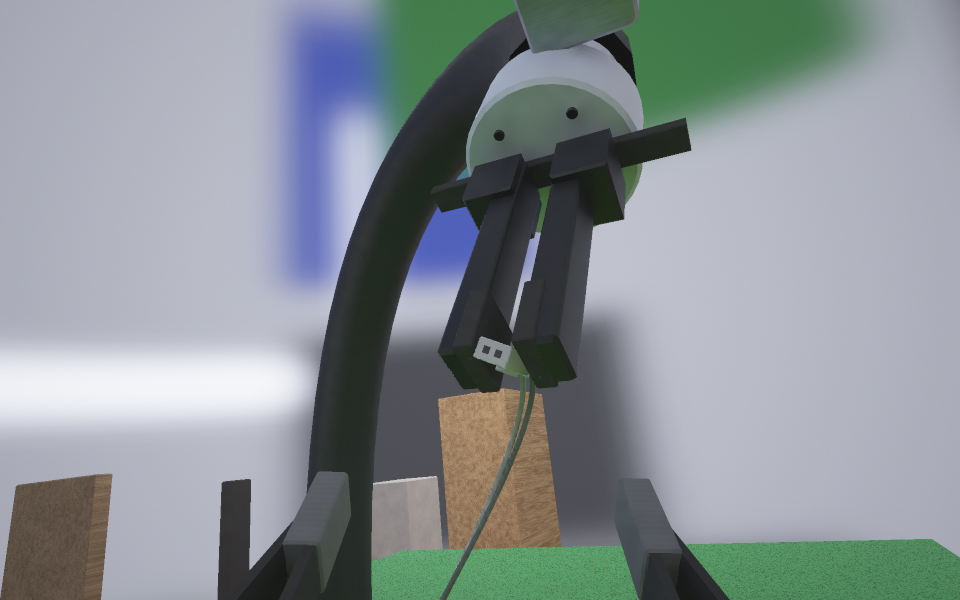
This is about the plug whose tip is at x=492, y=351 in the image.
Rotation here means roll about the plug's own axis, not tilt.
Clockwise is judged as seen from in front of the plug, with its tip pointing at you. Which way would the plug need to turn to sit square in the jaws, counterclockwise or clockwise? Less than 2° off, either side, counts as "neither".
Counterclockwise
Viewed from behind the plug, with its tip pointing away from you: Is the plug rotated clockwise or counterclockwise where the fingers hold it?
Counterclockwise
